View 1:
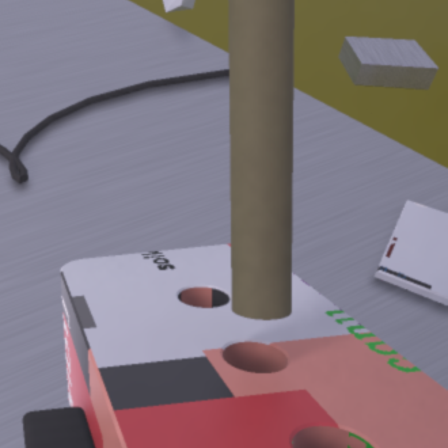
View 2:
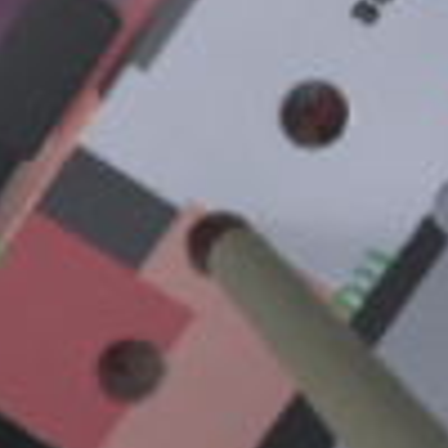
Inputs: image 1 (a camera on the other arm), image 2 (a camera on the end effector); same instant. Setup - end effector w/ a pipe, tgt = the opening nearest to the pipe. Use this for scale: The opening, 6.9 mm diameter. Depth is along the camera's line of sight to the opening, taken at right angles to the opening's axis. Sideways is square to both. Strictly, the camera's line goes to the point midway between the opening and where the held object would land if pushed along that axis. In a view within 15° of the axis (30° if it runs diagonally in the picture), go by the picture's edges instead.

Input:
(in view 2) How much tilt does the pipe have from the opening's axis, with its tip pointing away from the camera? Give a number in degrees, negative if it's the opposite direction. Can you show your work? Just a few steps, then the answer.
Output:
Tip at [240, 259]
30 mm back along its center line: [315, 346]
If it were straight, that would be at [284, 381]
The difference has a component of 21.7 px towards the camera
At about 11.57 px/mm, that's 21.7 / 11.57 = 1.9 mm
Its rear end leans asin(1.9 / 30) = 4° that way, so its tip points away from the camera
Answer: +4
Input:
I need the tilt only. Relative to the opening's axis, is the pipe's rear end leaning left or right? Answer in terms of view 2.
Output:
right
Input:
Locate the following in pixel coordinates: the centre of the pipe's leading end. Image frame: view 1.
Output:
[261, 310]
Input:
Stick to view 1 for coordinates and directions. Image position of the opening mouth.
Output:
[254, 355]
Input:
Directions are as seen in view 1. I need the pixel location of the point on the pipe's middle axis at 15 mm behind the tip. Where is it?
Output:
[260, 177]
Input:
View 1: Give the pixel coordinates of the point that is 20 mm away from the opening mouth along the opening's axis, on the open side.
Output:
[262, 184]
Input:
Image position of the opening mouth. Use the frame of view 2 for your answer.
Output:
[221, 245]
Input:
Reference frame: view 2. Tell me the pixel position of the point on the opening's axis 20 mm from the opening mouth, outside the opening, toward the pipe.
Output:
[246, 317]
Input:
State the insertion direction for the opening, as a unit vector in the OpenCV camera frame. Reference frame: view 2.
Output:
[-0.06, -0.24, 0.97]
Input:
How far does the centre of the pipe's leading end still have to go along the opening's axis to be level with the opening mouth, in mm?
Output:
5.1 mm
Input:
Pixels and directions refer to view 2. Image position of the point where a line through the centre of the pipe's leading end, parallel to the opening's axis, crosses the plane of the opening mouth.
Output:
[234, 243]
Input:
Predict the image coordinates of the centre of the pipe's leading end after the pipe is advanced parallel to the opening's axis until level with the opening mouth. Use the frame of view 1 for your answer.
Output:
[259, 350]
